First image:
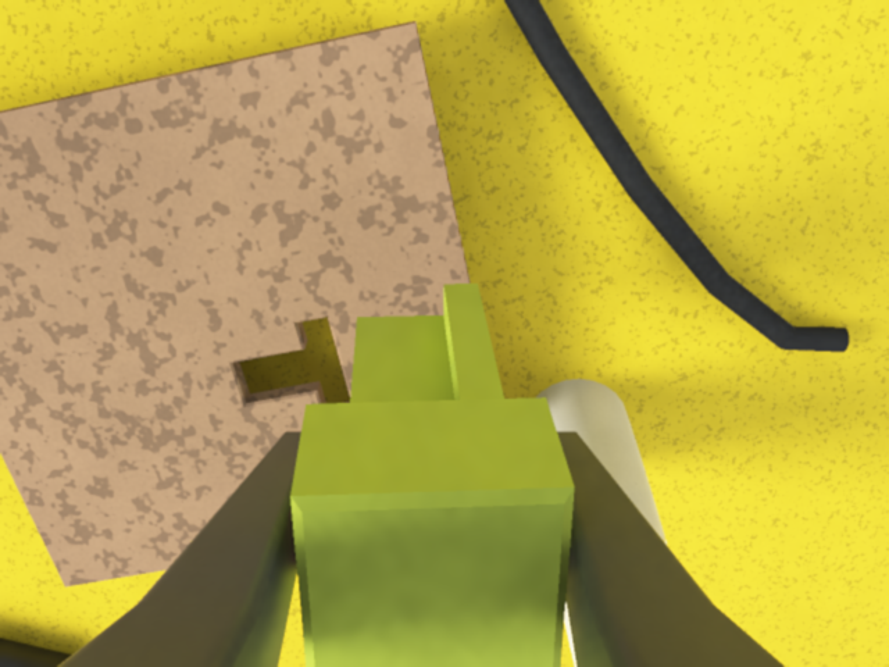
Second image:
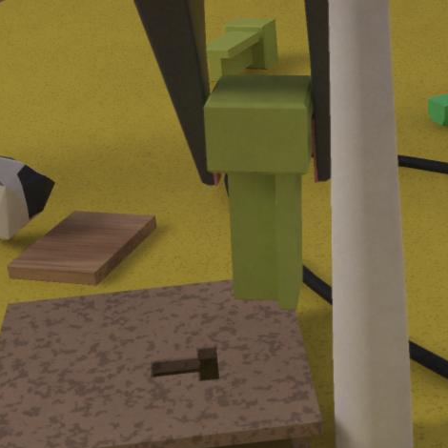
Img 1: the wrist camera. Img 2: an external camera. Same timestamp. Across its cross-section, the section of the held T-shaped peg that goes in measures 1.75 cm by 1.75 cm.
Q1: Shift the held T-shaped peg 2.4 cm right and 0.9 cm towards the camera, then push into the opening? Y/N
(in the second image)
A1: No. That move goes the wrong way. Tilt the held T-shaped peg's tail end 3° left, pivoting on its tip. Roll it 12° counterclockwise, as seen from its tail end. Shift the held T-shaped peg 2.4 cm left and 0.9 cm towards the camera. Then push it straight in.
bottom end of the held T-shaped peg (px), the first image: (417, 338)
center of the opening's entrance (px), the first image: (289, 374)
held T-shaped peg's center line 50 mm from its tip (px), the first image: (431, 561)
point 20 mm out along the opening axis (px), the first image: (268, 437)
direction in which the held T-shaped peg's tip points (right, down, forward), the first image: [-0.05, -0.43, 0.90]
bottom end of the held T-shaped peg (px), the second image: (267, 294)
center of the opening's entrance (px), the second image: (185, 365)
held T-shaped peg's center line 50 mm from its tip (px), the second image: (262, 114)
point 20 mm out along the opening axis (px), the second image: (175, 299)
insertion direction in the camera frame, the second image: [0.07, 0.86, 0.50]
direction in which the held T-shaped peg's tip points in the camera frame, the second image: [0.02, 0.85, 0.52]
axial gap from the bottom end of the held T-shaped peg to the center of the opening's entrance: 1.4 cm
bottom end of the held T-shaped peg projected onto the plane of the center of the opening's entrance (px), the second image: (271, 339)
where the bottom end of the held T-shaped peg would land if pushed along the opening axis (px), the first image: (419, 301)

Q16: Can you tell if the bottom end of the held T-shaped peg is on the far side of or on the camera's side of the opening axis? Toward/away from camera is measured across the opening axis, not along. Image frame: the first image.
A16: camera's side
